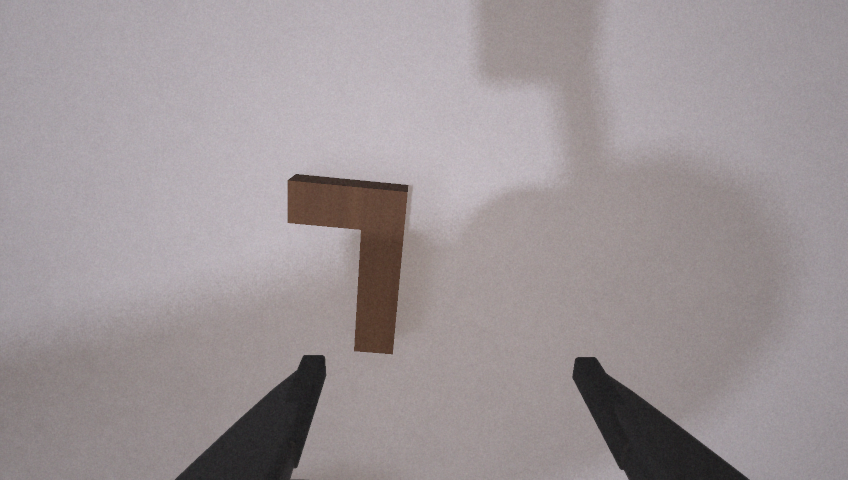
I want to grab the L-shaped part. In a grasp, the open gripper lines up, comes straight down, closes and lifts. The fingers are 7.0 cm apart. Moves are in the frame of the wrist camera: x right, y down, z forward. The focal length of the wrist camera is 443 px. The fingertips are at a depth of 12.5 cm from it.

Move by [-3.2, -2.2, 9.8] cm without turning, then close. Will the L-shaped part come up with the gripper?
Yes.

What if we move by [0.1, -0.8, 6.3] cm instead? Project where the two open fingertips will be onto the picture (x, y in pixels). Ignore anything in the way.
[361, 304] and [525, 306]

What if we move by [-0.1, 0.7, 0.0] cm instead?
[321, 391] and [568, 393]

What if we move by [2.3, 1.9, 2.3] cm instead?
[409, 403] and [617, 404]

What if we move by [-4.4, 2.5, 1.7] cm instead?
[199, 429] and [418, 431]

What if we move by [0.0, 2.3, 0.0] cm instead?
[326, 446] and [572, 447]

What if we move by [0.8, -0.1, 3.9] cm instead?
[371, 334] and [559, 335]

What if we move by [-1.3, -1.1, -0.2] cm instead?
[278, 329] and [530, 332]

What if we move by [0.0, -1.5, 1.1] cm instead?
[334, 305] and [561, 307]
